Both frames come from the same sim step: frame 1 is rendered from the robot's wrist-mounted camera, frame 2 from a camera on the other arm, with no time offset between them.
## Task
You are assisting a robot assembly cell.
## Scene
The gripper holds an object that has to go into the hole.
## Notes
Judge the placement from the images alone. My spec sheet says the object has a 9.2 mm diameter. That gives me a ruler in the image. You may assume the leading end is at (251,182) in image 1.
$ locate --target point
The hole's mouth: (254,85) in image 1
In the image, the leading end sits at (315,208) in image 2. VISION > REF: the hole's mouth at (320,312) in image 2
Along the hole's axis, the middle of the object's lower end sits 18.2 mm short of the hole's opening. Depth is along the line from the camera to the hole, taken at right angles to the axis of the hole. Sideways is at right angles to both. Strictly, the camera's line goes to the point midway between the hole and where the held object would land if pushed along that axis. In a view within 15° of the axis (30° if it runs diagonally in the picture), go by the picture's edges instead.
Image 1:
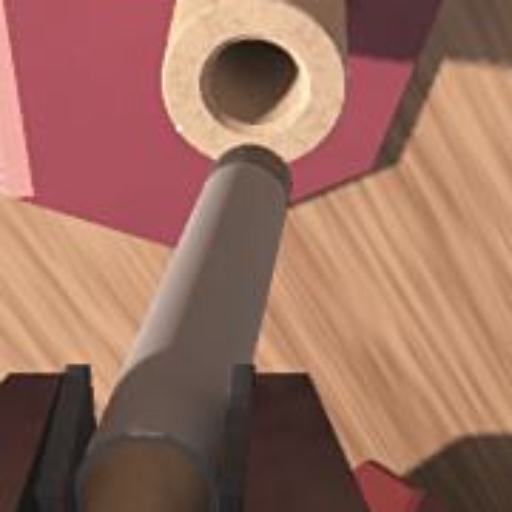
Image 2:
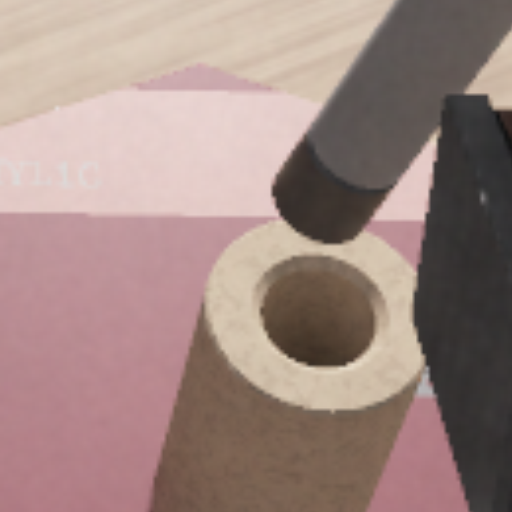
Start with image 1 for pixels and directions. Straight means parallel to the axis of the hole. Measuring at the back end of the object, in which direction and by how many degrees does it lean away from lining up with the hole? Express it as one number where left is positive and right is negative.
+4°

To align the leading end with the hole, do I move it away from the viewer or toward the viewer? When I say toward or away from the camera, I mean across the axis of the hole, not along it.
toward

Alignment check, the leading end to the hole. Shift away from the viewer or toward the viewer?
toward

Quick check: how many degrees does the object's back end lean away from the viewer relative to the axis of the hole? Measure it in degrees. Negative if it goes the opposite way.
-13
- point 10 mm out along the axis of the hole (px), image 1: (252,121)
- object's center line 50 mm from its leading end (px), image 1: (202,329)
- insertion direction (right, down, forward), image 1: [0.00, -0.55, 0.84]
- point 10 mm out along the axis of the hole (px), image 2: (339,257)
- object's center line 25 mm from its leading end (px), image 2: (432,43)
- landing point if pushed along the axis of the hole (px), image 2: (282,311)
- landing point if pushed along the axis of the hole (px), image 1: (256,114)
